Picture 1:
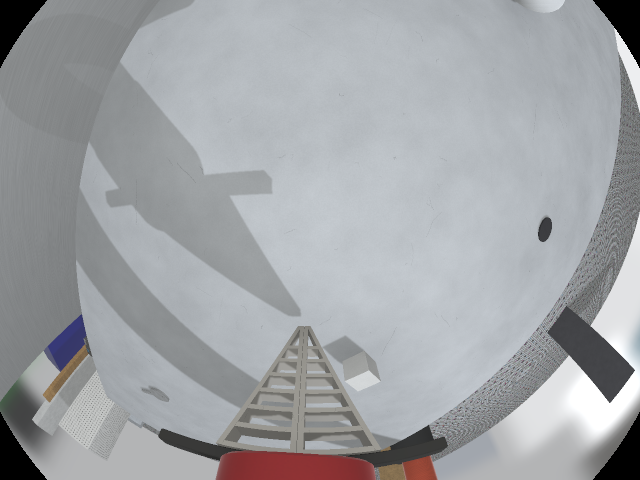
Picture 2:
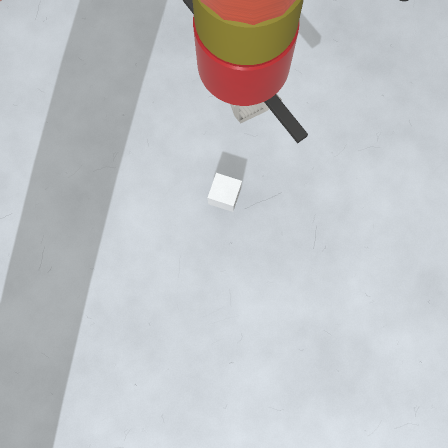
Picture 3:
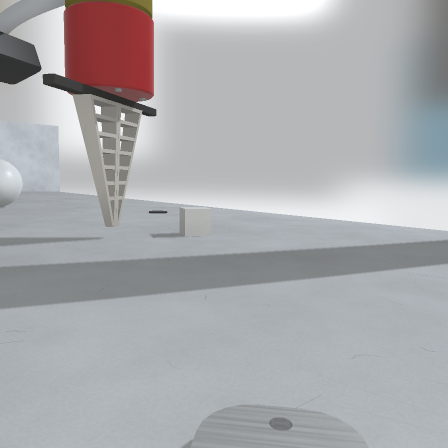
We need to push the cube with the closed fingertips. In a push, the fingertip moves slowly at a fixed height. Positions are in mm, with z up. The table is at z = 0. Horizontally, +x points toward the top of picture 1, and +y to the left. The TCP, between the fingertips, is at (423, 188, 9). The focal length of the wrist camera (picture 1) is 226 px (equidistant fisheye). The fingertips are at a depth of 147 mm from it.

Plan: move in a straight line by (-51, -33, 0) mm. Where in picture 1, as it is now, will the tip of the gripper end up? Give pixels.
(347, 371)

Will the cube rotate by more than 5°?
Yes.

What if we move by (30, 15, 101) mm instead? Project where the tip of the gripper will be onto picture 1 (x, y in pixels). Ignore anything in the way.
(241, 461)

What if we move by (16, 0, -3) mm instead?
(303, 308)

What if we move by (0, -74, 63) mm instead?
(441, 393)

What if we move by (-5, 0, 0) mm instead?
(304, 334)
